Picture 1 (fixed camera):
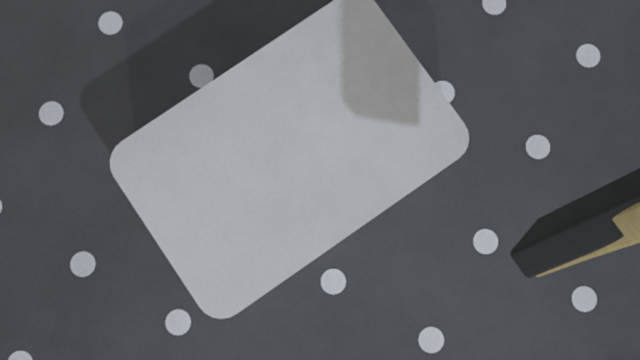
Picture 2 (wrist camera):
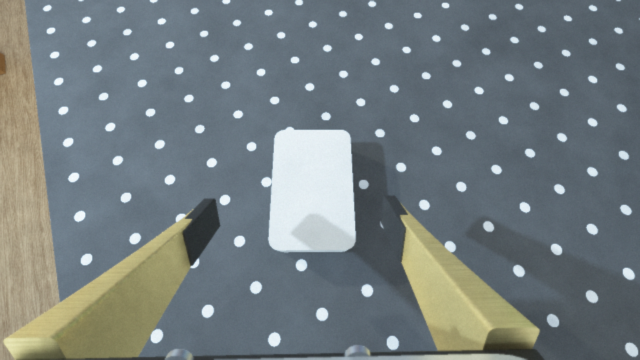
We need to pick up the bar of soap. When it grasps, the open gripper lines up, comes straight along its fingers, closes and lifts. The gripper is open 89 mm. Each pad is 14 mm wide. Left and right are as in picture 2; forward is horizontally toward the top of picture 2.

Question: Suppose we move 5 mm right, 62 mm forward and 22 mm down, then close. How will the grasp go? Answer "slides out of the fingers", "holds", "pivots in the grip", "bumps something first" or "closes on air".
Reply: closes on air

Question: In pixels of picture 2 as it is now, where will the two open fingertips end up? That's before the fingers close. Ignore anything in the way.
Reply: (249, 131) and (375, 129)

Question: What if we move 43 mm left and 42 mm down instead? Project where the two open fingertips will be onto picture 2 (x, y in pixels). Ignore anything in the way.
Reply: (180, 224) and (307, 222)

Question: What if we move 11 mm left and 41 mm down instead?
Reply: (224, 224) and (351, 222)

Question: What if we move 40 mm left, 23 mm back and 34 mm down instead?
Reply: (171, 258) and (310, 255)

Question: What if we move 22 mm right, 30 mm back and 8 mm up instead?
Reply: (250, 272) and (438, 268)
